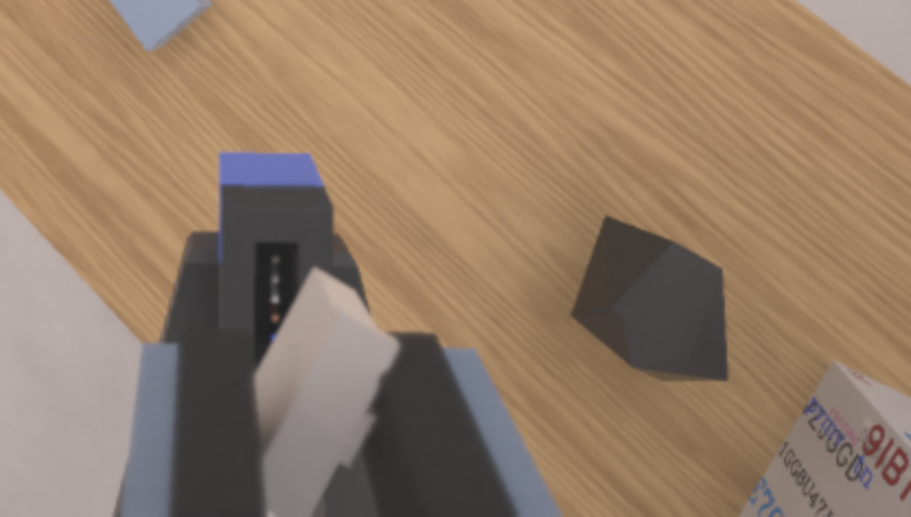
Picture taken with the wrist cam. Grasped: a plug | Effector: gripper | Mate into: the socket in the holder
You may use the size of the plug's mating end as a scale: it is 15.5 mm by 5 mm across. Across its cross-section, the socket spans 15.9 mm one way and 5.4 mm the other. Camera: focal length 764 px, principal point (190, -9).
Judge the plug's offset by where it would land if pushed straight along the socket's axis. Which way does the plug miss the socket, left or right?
right
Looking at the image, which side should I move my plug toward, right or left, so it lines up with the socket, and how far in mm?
Left, 1.8 mm
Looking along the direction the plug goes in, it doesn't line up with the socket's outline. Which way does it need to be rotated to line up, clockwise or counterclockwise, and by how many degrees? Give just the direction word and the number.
counterclockwise 29
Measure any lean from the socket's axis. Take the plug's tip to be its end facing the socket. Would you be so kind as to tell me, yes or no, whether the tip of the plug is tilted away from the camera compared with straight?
Yes
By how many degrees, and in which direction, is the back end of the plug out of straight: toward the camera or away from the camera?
11°, toward the camera
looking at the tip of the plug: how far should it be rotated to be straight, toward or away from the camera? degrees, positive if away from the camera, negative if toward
-11°
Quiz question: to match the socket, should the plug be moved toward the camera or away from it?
Away from it
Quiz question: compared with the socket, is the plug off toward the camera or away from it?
Toward it
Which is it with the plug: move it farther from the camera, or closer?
Move it farther from the camera, 0.8 mm.
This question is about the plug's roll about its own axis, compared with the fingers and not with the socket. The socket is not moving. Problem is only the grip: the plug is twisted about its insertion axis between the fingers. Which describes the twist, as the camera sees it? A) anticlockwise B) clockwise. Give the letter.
B
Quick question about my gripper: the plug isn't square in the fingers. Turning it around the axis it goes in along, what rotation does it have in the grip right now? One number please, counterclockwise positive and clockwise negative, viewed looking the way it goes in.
-29°
